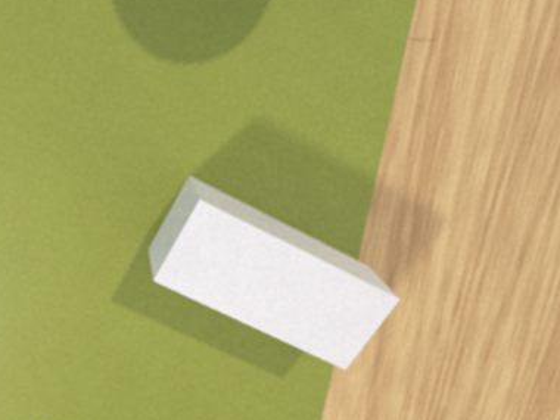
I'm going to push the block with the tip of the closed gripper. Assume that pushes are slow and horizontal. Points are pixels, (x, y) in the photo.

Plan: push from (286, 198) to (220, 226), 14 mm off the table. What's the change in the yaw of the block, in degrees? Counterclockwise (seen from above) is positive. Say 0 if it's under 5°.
20
